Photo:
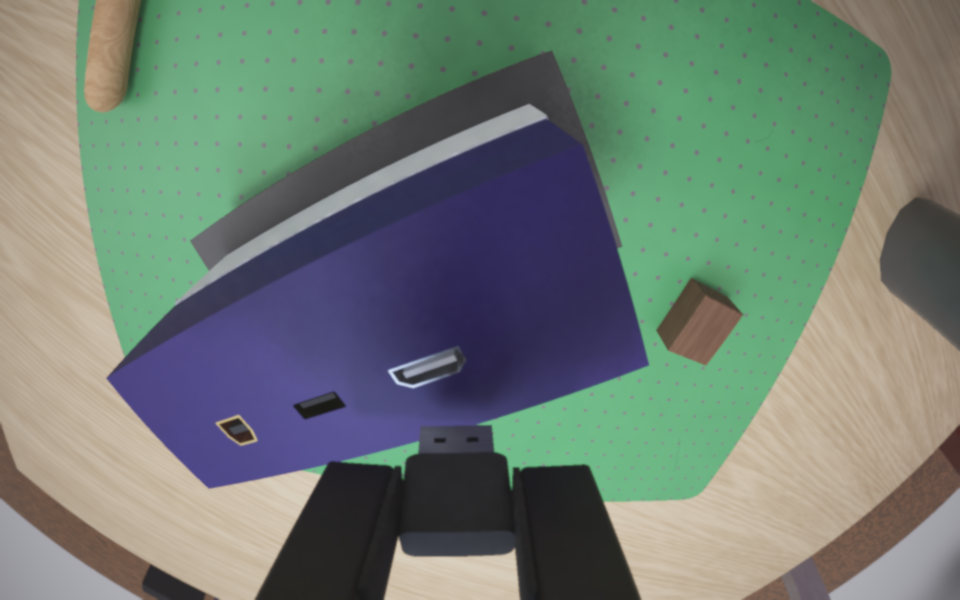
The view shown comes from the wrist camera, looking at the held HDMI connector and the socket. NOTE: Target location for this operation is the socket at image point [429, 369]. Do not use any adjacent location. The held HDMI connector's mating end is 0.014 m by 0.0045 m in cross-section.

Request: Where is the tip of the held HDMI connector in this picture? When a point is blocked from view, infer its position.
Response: [456, 432]
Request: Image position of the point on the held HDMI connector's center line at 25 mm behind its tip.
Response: [457, 539]
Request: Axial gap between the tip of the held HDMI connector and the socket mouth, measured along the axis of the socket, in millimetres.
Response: 5.5 mm
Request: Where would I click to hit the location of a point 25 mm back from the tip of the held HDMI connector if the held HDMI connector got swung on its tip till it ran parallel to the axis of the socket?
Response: [450, 542]
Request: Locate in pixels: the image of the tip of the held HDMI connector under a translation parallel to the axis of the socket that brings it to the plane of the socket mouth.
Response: [457, 413]
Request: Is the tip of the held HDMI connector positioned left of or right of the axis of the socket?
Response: Right
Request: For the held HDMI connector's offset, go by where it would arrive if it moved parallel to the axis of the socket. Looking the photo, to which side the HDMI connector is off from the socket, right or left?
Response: Right
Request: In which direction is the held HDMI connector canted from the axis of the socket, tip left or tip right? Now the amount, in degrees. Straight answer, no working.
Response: Left, 2 degrees
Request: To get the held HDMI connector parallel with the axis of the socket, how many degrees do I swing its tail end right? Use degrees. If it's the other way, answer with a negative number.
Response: -2
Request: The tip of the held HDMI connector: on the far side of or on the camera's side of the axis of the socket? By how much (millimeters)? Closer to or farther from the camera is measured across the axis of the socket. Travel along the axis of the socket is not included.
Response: Far side, 11.1 mm
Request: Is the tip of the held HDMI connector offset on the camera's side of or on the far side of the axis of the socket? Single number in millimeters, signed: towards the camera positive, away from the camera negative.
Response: -11.1
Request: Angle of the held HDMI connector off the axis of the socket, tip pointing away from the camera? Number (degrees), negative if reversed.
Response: 3
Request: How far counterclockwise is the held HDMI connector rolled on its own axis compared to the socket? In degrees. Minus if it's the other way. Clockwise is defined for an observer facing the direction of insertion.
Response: -24
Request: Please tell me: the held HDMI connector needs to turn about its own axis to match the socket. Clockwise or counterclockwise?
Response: Counterclockwise
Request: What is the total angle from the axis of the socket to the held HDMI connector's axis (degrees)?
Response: 4 degrees
